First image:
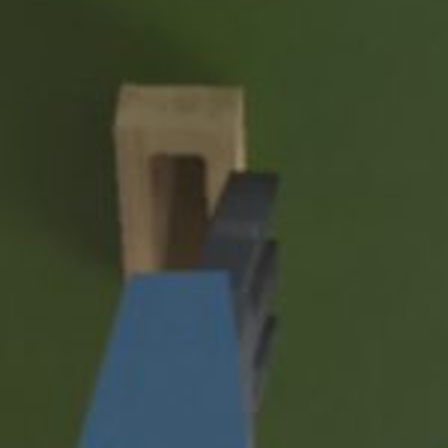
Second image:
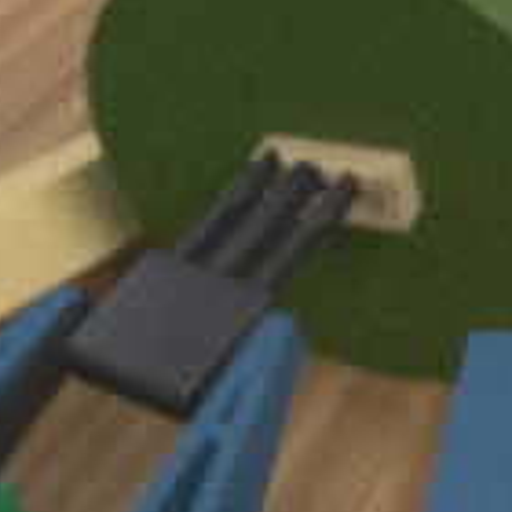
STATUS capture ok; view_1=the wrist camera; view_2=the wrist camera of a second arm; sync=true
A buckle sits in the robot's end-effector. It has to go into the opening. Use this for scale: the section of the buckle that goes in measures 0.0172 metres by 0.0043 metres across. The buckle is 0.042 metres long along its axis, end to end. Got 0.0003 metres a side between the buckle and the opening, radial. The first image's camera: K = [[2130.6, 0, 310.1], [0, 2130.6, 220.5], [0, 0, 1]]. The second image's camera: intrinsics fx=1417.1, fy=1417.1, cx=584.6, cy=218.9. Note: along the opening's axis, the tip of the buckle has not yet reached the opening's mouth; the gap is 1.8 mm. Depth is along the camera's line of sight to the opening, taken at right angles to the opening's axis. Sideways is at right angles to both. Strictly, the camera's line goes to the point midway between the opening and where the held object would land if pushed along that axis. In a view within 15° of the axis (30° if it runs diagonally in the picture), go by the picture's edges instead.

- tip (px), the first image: [254, 252]
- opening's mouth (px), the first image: [181, 236]
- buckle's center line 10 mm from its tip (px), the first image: [234, 313]
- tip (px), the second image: [315, 170]
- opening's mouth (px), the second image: [328, 195]
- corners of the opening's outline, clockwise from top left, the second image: [270, 175], [380, 191], [386, 216], [278, 200]
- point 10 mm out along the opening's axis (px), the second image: [298, 240]
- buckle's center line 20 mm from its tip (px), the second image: [230, 268]
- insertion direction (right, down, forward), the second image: [0.30, -0.65, 0.70]
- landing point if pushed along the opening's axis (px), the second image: [320, 162]
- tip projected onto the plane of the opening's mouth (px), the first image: [255, 238]
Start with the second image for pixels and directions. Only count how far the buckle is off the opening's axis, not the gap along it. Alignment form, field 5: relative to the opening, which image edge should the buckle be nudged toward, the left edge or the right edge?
Right edge
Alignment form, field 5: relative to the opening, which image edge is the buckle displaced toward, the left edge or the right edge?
Left edge
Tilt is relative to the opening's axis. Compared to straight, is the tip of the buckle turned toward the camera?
Yes
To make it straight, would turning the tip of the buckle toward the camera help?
No
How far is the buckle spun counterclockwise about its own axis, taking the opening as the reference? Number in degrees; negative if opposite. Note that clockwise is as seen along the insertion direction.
0.0
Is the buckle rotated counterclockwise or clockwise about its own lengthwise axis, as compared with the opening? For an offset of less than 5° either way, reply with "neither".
neither
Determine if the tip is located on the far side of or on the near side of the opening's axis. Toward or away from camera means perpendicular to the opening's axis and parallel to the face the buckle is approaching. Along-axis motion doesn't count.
near side
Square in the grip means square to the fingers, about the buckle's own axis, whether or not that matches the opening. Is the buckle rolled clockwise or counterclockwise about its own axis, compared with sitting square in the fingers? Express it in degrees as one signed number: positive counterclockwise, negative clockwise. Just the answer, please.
1.0
